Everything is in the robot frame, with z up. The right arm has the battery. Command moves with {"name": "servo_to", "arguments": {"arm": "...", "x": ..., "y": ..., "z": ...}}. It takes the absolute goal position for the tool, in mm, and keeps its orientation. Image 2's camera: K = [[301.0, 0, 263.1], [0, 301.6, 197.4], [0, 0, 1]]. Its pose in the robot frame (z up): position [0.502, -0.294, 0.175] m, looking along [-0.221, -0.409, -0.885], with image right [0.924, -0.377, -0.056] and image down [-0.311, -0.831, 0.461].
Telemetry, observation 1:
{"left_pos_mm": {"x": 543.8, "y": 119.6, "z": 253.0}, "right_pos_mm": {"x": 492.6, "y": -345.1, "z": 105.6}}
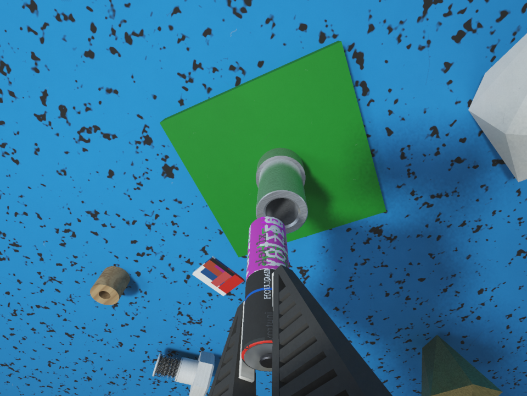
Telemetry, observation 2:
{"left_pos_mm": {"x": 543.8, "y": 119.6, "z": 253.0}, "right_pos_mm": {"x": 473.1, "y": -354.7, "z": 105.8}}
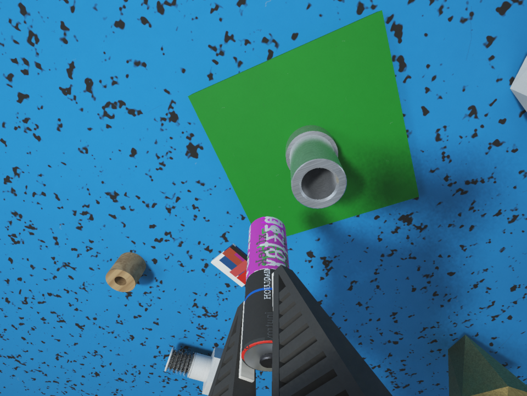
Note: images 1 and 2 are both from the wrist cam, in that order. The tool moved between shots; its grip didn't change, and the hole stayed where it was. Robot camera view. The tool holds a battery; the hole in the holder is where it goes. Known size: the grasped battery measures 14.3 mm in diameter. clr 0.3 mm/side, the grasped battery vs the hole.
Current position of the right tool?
{"x": 473.1, "y": -354.7, "z": 105.8}
